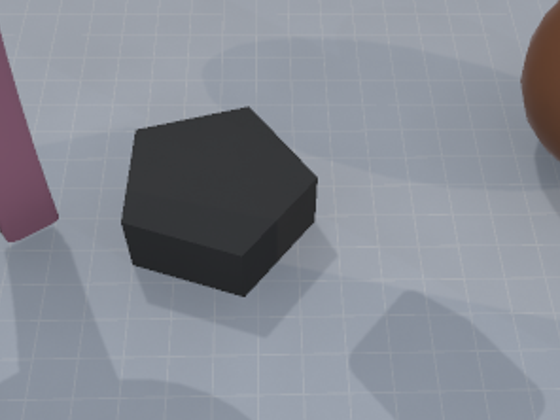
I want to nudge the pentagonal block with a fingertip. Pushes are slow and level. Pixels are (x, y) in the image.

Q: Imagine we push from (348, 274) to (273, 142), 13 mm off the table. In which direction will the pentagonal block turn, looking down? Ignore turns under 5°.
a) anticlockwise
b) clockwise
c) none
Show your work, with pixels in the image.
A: In the image, it goes mostly up.
The center of mass is at (215, 198). Projected to the push's height, it's at (215, 191).
The push's line passes right of the center of mass.
Pushing up, right of the center of mass, turns it counterclockwise.
Answer: a
